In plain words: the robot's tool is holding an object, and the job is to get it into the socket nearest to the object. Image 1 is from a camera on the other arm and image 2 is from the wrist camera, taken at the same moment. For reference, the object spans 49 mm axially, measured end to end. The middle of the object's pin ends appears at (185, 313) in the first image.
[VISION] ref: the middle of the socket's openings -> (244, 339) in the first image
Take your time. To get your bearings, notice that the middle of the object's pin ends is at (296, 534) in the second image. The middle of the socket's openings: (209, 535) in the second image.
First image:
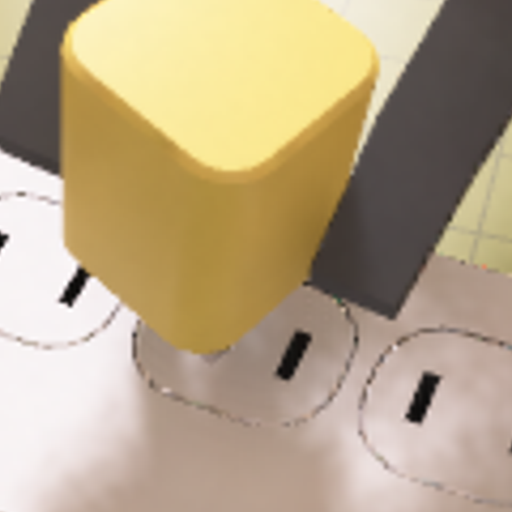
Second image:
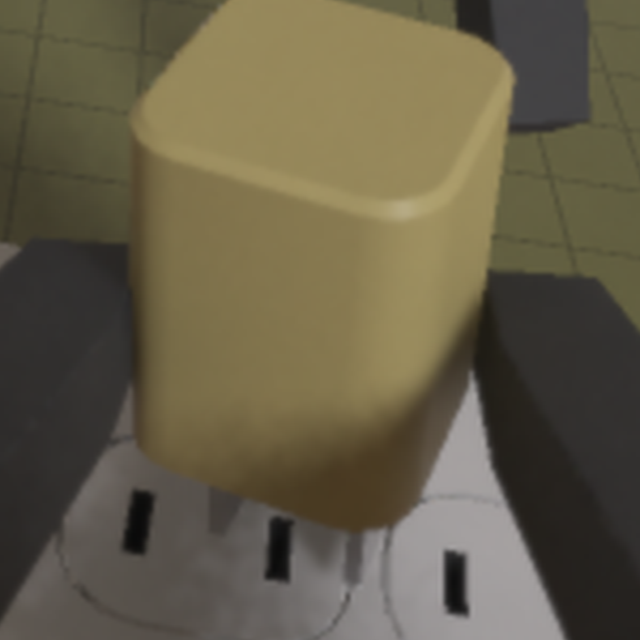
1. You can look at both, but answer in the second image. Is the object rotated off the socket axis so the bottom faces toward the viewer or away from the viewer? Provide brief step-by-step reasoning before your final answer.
If it were straight, the object would be seen about 41° from end-on
It's seen about 40° from end-on
Its rear end leans 41 - 40 = 1° toward the viewer, so its bottom points away from the viewer
So: away
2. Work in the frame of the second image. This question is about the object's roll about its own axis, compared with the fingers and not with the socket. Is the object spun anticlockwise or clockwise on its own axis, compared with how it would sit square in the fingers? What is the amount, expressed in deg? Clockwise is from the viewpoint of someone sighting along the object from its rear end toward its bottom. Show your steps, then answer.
Across its bottom, its midline runs from (222, 508) to (371, 561)
Square in the fingers, that would run from (215, 529) to (376, 540)
So it's rolled about 19° clockwise
So: clockwise, 19°
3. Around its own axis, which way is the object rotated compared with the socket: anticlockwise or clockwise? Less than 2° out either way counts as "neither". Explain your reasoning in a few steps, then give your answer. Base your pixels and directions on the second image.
Across its bottom, its midline runs from (222, 508) to (371, 561)
Matched to the socket, that would run from (215, 529) to (376, 540)
So it's rolled about 19° clockwise
So: clockwise
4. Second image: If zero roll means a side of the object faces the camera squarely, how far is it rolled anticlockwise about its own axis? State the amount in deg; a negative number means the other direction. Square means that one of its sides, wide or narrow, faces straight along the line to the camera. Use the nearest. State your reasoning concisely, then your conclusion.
Across its bottom, its midline runs from (222, 508) to (371, 561)
Square to the camera, that would run from (215, 529) to (376, 540)
So it's rolled about 19° clockwise
So: -19
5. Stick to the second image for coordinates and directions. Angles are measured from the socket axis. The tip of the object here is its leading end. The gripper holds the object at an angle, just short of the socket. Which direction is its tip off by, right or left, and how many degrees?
Right, 10 degrees
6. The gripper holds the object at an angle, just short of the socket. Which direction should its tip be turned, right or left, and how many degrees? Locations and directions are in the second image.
Left, 10 degrees
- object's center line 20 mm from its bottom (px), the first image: (198, 220)
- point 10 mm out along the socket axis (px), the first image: (238, 291)
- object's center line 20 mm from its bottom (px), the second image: (308, 369)
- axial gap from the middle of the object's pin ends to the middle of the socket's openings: 1.9 mm
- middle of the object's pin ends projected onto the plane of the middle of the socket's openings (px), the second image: (291, 548)
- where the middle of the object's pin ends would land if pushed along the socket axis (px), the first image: (186, 322)
